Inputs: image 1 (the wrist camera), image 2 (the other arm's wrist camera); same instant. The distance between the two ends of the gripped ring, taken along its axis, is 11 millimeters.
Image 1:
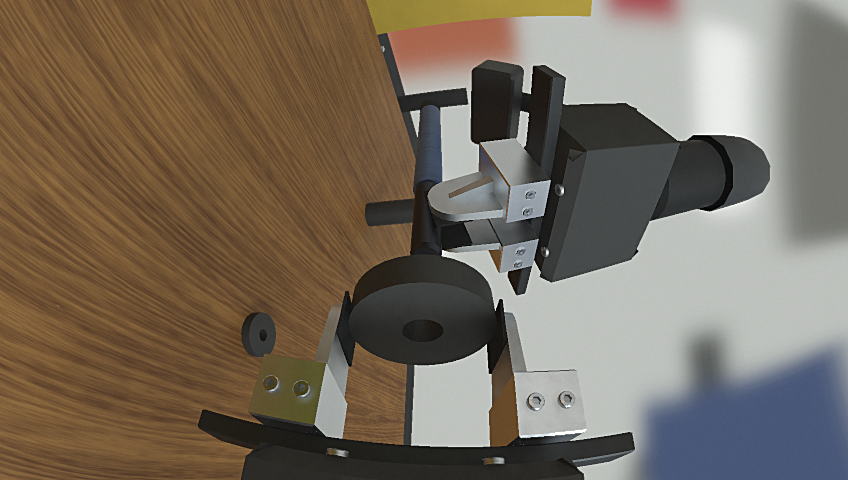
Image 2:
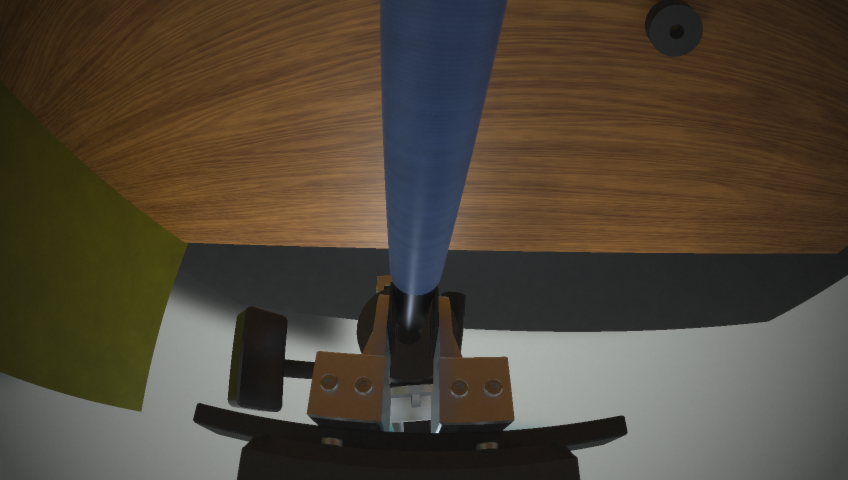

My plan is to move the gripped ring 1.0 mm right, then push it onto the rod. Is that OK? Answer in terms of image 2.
Yes. It's already straight, so go ahead.
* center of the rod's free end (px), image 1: x=426, y=256
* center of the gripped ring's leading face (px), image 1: x=422, y=303
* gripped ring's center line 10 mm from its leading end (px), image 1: x=422, y=329
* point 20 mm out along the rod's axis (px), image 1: x=424, y=300
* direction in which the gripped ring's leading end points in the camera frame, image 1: [0.00, -0.66, 0.75]
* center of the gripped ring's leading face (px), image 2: x=408, y=330
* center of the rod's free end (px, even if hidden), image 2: x=411, y=317
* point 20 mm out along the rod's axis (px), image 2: x=410, y=330
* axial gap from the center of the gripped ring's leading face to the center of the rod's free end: 22.2 mm
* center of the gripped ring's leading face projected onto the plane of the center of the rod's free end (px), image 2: x=409, y=315
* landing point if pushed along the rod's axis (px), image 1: x=424, y=254
